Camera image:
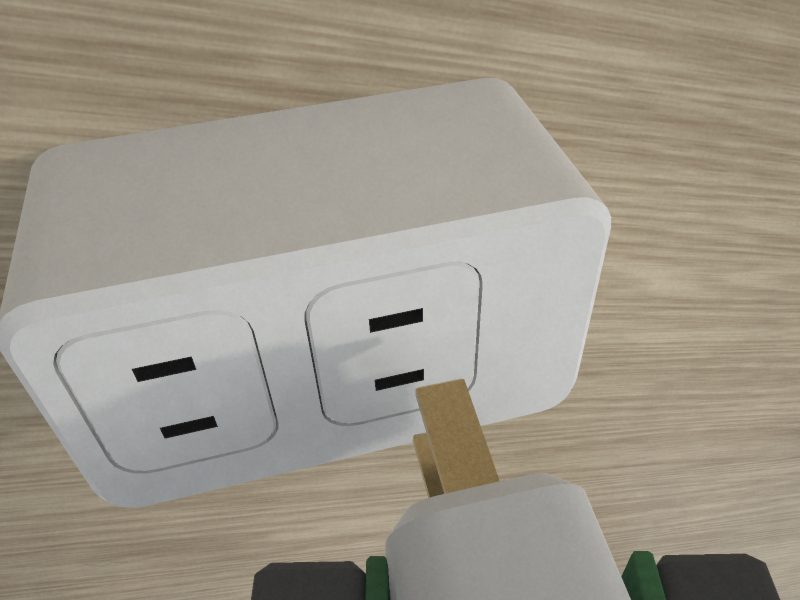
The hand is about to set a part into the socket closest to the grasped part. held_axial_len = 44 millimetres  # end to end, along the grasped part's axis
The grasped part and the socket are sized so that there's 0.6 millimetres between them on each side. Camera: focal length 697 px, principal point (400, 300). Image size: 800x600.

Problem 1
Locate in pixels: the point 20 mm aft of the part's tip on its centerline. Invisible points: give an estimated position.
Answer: (482, 557)
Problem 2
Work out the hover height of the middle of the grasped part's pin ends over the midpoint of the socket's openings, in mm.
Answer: 10.0 mm
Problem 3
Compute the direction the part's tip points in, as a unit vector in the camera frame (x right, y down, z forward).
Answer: [-0.23, -0.77, 0.60]
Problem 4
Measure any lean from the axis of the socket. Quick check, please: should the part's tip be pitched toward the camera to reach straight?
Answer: No
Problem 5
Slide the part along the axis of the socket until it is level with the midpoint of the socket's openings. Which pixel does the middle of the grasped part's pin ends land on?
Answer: (416, 354)
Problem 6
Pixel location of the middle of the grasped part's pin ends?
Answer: (436, 409)
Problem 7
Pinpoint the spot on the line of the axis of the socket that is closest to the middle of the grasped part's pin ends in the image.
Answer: (417, 406)
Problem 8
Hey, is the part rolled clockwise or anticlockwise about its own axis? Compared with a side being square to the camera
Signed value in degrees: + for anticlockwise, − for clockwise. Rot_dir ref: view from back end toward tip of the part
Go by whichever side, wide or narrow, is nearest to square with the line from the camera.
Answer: -11
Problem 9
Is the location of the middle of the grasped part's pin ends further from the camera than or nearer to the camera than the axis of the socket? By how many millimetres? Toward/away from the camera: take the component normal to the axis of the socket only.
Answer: Further, 2.1 mm
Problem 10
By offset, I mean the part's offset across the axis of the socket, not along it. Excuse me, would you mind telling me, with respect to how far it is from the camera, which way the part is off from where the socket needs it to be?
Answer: Too far from the camera
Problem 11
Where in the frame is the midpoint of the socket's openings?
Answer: (398, 351)
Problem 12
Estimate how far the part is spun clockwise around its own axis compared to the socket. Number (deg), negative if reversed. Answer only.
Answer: 1
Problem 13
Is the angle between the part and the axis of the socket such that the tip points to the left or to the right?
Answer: Right
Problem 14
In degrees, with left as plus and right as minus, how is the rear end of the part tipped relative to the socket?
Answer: +2°
